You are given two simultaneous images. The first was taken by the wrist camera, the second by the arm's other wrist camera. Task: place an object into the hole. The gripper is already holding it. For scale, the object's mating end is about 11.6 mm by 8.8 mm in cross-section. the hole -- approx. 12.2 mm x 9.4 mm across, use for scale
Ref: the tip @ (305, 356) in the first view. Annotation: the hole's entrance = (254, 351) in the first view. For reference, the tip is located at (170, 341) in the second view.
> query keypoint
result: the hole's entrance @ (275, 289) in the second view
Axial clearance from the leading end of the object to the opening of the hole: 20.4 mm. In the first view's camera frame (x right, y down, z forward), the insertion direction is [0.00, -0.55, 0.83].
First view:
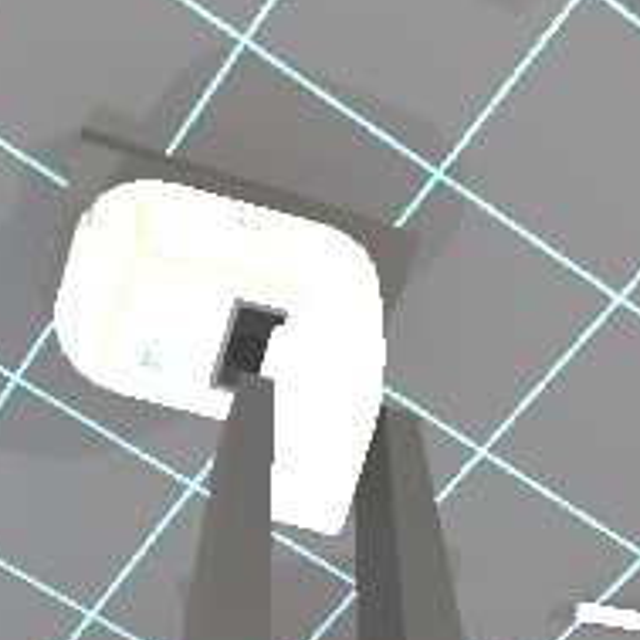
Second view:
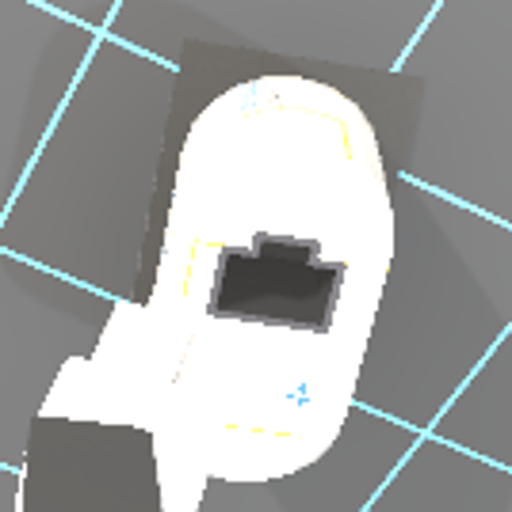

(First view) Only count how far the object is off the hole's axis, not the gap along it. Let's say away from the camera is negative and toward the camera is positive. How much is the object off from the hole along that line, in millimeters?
+11.1 mm
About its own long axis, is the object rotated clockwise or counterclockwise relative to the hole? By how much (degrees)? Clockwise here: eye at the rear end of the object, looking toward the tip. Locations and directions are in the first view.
1 degree counterclockwise
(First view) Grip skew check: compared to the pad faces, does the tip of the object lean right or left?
Right
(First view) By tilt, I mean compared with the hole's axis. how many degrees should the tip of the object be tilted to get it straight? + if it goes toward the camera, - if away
+12°
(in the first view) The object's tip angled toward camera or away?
away
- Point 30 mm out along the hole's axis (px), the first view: (247, 480)
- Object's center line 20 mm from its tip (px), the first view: (307, 415)
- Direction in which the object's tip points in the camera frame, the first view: [-0.01, -0.37, 0.93]
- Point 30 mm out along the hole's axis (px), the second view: (289, 437)
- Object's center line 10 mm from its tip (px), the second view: (148, 393)
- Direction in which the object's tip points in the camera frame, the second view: [0.25, -0.59, 0.77]
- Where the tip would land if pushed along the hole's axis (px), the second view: (170, 247)
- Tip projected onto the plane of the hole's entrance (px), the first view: (304, 276)
